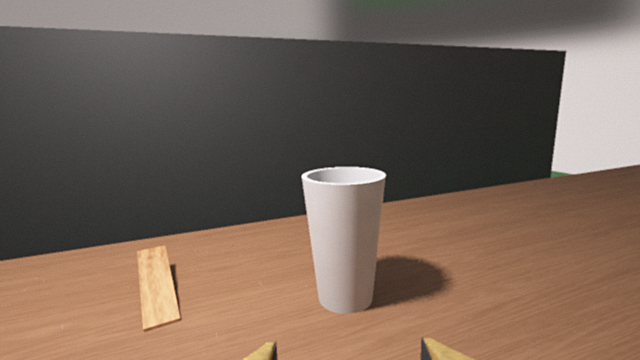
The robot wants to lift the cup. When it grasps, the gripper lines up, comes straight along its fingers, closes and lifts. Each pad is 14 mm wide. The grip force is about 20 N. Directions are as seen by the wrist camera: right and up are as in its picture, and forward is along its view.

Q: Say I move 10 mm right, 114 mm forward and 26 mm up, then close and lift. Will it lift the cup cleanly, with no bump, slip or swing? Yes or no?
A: No

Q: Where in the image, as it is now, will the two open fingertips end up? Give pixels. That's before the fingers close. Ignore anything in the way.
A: [307, 248] and [389, 245]

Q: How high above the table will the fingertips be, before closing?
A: 55 mm
